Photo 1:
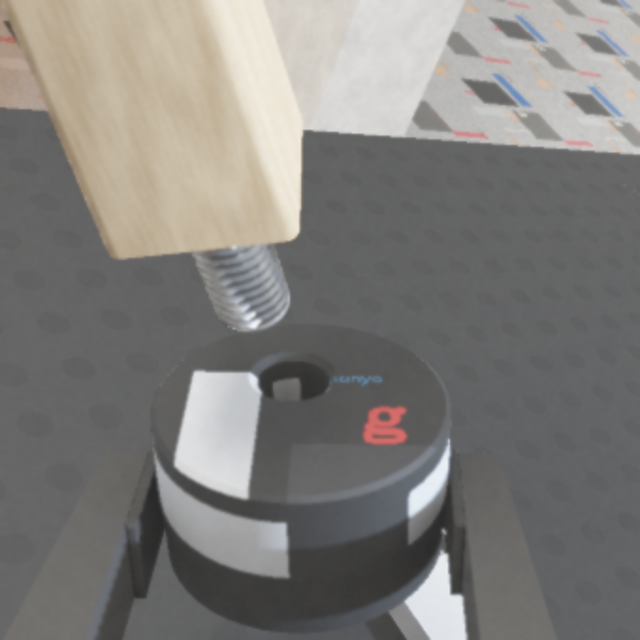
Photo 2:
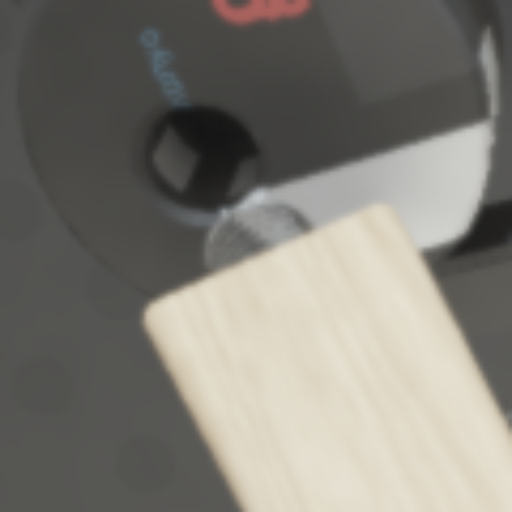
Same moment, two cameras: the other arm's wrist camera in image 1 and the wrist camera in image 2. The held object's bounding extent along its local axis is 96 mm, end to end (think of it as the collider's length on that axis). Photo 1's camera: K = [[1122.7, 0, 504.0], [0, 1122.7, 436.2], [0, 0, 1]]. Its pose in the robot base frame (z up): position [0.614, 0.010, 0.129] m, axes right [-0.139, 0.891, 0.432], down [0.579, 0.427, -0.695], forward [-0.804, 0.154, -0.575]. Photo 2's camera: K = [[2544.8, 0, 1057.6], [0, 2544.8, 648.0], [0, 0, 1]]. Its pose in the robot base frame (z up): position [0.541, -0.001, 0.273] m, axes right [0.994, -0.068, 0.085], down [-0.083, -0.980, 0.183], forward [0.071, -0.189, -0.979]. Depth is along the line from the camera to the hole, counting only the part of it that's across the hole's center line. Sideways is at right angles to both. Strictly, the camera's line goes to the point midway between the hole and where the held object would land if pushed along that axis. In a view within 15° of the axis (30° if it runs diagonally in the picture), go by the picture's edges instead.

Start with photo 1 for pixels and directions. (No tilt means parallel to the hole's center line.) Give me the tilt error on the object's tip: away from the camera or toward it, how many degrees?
Away from the camera, 16°

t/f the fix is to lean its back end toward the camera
false

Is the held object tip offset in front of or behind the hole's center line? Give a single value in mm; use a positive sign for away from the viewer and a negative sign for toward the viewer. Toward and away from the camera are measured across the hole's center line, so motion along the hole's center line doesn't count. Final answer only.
-6

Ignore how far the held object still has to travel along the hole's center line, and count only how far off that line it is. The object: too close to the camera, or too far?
Too close
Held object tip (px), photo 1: (254, 305)
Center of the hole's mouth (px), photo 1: (293, 375)
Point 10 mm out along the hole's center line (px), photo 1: (290, 317)
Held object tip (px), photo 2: (261, 248)
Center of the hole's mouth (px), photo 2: (200, 163)
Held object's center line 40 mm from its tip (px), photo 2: (377, 471)
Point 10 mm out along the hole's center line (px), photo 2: (183, 203)
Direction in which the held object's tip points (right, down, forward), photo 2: [-0.45, -0.54, 0.72]
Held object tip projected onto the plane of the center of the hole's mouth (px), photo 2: (283, 184)
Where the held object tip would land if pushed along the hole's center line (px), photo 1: (260, 400)
